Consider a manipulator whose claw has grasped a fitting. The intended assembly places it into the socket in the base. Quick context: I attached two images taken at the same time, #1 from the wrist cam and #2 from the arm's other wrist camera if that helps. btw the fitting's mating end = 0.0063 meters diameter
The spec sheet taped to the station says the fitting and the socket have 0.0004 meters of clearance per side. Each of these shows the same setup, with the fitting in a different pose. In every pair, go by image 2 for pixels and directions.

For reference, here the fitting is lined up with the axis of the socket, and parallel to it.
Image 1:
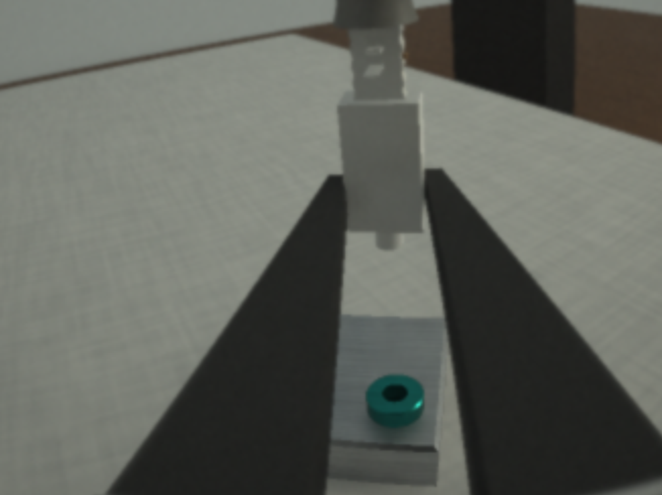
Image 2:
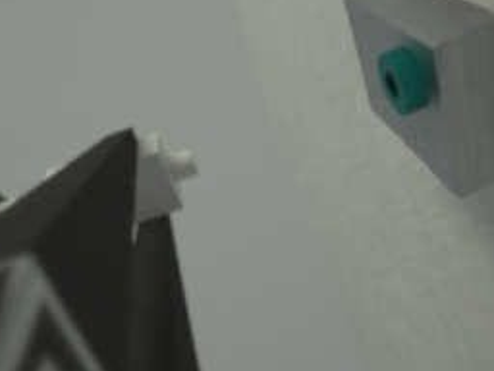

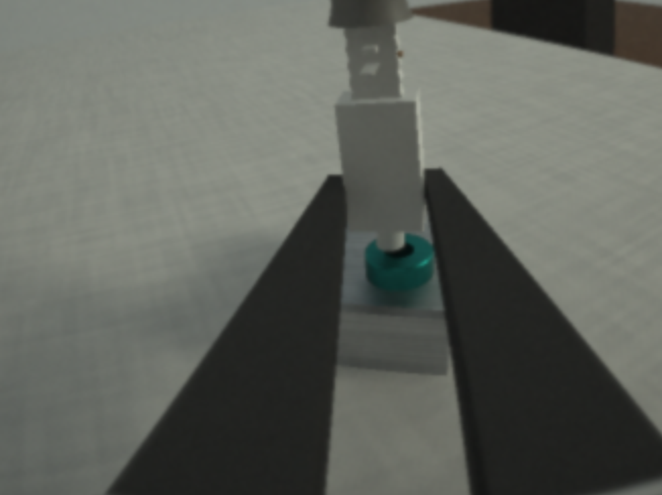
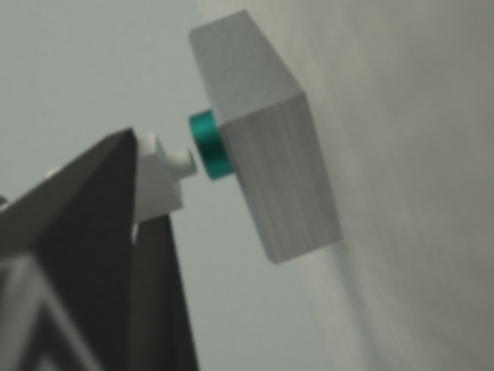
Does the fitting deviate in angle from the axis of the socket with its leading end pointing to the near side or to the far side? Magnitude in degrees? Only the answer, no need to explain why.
1.7 degrees to the near side
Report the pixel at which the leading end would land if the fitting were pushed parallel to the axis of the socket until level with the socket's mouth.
(202, 157)

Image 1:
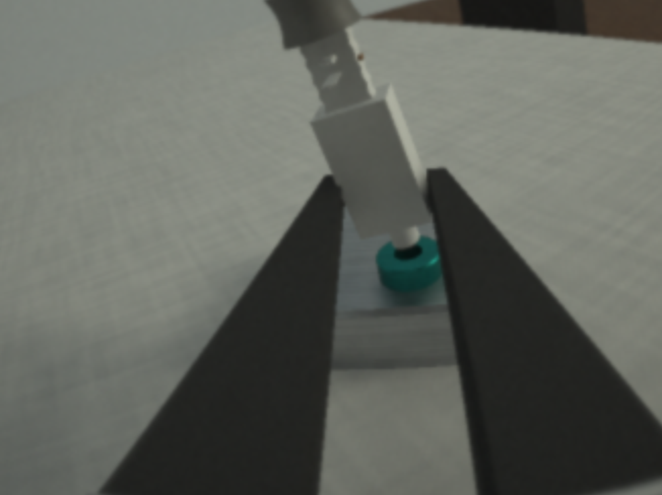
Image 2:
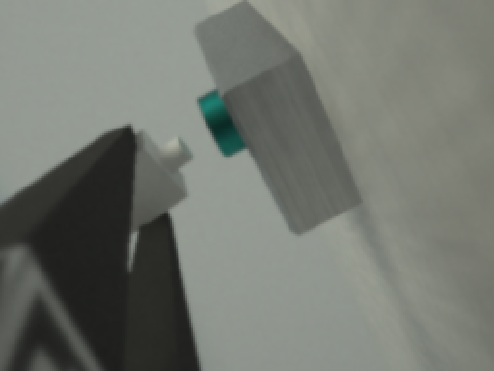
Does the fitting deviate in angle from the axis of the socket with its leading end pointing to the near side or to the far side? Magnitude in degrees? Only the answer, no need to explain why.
3.3 degrees to the near side
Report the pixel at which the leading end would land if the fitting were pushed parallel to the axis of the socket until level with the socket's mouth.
(212, 134)

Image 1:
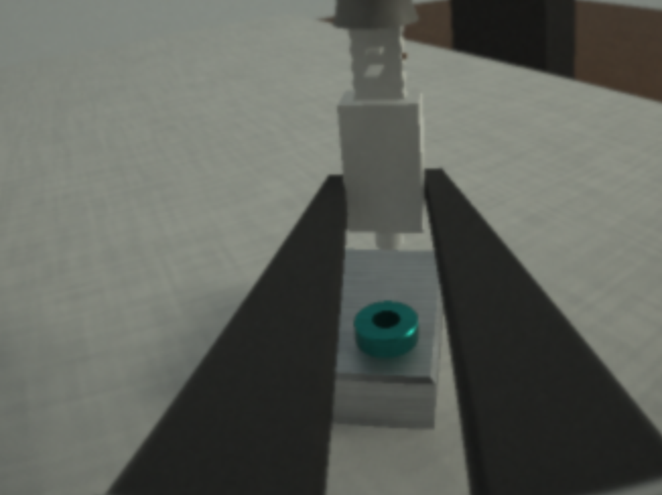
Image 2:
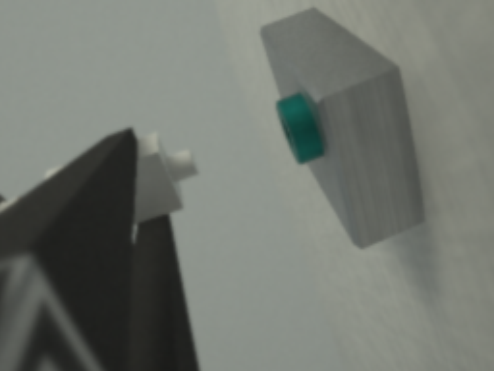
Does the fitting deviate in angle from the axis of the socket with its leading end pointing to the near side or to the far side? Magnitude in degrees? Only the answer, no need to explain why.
0.0 degrees
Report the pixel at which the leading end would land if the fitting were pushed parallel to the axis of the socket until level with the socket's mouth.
(285, 127)

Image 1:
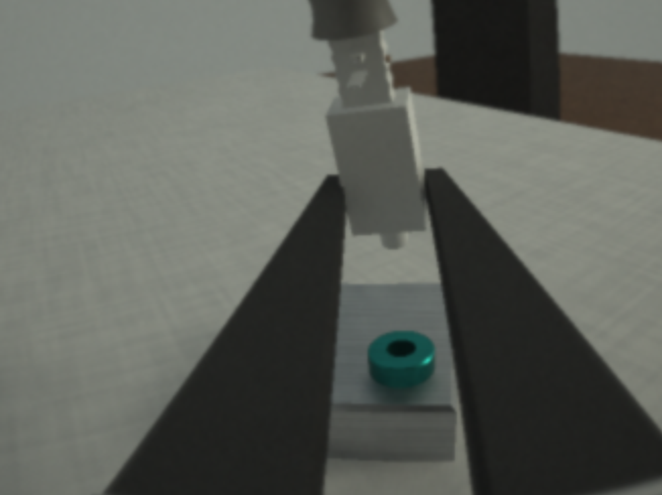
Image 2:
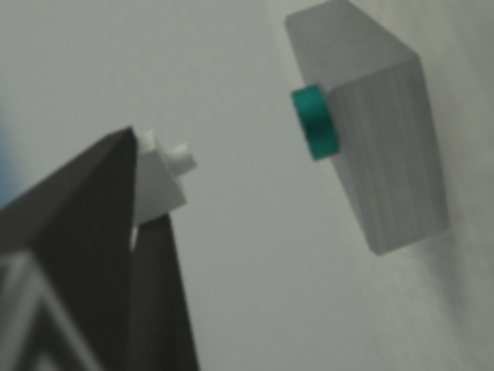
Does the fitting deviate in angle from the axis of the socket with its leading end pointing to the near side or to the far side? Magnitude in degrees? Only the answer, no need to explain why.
6.4 degrees to the far side
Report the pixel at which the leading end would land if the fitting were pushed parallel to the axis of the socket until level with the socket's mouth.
(298, 119)

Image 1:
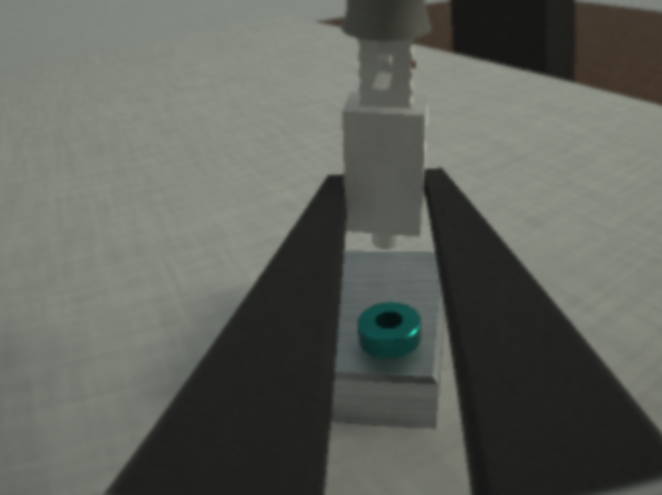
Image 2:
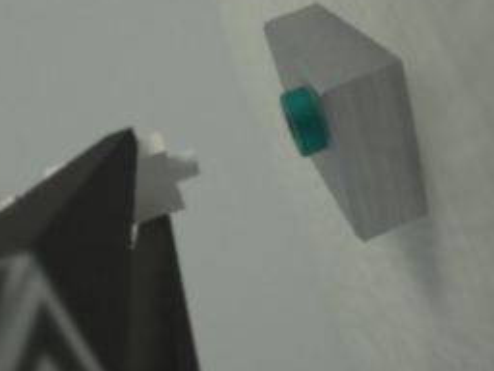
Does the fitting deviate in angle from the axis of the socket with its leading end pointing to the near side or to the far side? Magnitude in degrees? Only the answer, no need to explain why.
7.1 degrees to the far side
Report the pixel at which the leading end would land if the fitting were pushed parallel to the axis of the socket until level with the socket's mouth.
(291, 126)
